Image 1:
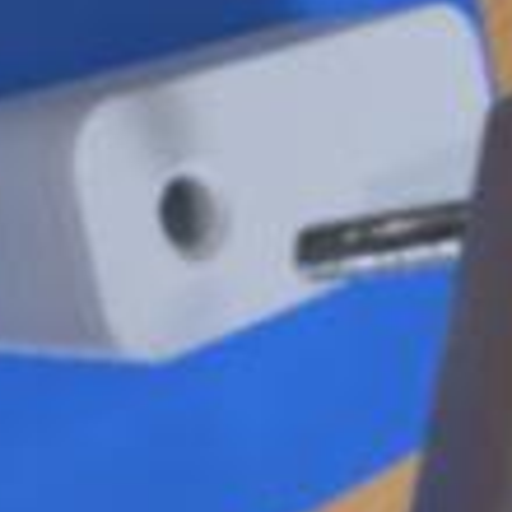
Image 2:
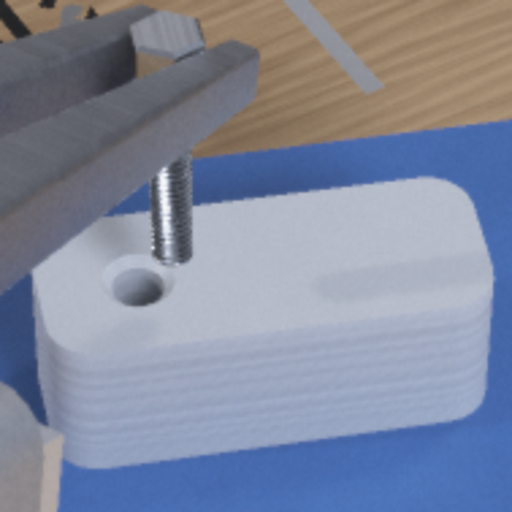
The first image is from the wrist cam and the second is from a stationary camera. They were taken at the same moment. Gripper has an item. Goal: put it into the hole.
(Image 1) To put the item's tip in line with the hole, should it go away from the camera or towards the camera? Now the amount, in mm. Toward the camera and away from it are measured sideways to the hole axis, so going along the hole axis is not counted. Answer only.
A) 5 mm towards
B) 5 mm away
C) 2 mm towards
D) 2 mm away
A
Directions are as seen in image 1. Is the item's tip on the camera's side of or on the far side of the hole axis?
Far side
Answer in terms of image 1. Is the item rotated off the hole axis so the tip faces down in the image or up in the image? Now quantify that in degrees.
Down, 6°
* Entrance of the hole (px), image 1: (196, 211)
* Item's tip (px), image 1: (312, 254)
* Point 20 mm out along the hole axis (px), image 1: (379, 204)
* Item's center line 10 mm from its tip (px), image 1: (405, 239)
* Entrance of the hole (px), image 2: (137, 280)
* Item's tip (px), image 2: (172, 254)
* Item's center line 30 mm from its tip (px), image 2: (167, 46)
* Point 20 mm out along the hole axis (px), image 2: (134, 159)
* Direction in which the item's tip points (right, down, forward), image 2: [-0.05, 0.68, 0.74]
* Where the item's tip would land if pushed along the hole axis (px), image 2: (173, 305)
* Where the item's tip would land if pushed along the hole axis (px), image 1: (236, 254)
